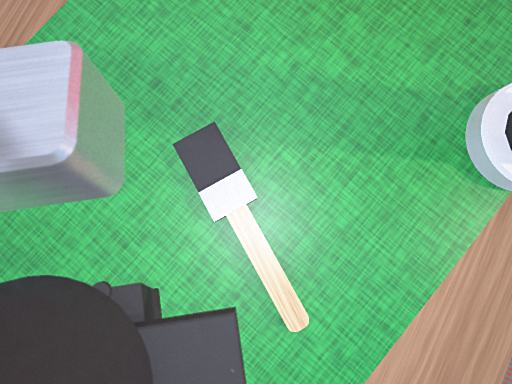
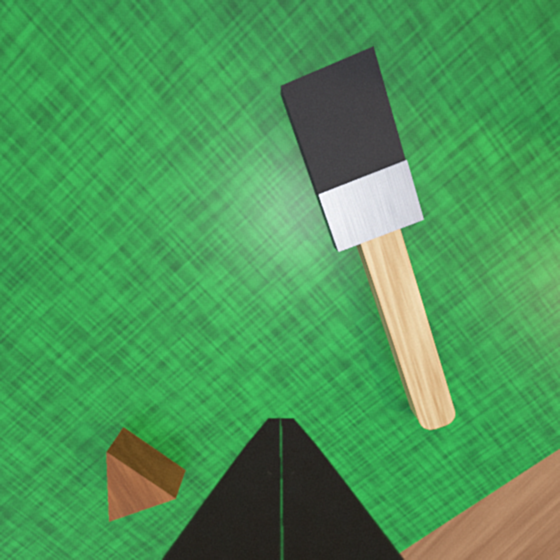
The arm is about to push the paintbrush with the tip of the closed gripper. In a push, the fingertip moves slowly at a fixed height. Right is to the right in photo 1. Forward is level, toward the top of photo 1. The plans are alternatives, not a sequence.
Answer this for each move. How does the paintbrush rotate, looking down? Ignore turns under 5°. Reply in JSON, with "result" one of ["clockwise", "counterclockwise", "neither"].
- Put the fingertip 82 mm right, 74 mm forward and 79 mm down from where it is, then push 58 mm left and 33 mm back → {"result": "counterclockwise"}
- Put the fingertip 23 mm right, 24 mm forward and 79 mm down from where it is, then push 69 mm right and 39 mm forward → {"result": "counterclockwise"}
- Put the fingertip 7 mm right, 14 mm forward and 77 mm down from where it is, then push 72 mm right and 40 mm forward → {"result": "counterclockwise"}
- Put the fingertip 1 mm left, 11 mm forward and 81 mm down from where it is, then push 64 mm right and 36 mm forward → {"result": "counterclockwise"}
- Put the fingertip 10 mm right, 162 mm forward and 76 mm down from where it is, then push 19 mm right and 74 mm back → {"result": "neither"}
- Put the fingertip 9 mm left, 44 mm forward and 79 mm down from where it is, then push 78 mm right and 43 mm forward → {"result": "clockwise"}
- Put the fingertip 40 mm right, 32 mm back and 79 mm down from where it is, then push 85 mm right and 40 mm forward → {"result": "counterclockwise"}
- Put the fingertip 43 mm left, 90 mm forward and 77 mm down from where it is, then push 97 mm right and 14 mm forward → {"result": "clockwise"}
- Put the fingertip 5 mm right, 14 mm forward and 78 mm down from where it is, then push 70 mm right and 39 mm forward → {"result": "counterclockwise"}
